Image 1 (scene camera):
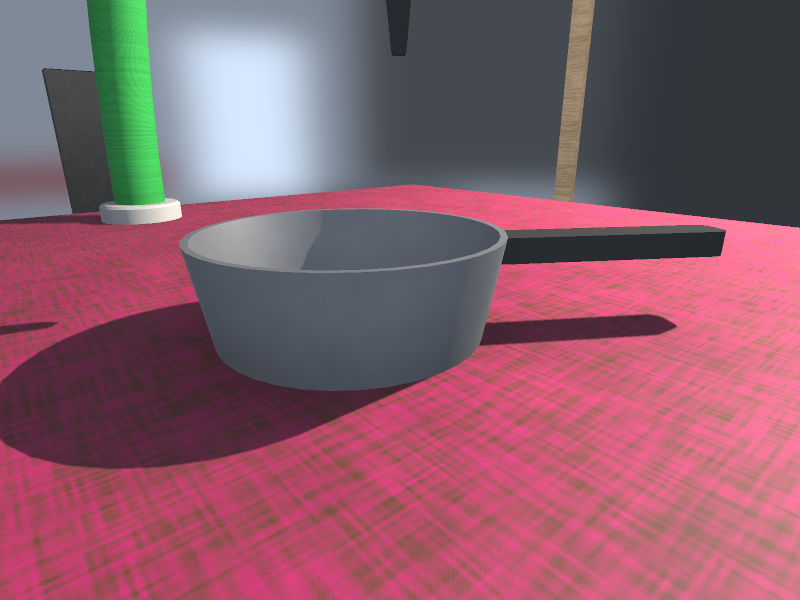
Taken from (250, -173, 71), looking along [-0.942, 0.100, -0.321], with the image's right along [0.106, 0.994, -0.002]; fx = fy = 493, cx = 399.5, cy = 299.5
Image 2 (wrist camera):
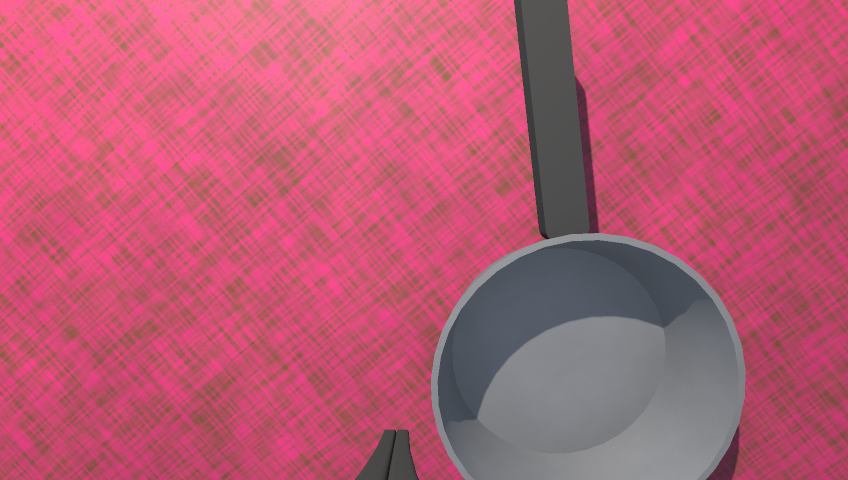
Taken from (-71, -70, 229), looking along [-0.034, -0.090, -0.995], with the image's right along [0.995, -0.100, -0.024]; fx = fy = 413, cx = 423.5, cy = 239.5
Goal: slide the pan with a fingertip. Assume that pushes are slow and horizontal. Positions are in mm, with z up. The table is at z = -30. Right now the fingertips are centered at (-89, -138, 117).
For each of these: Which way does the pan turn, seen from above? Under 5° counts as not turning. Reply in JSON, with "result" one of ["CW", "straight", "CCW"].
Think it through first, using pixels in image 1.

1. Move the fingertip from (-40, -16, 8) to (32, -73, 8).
Center of mass: (366, 294)
Path: (600, 237) to (560, 270)
Looking along the push, its line passes 94 mm left of the center of mass.
Pushing on the left turns it clockwise.
Answer: {"result": "CW"}
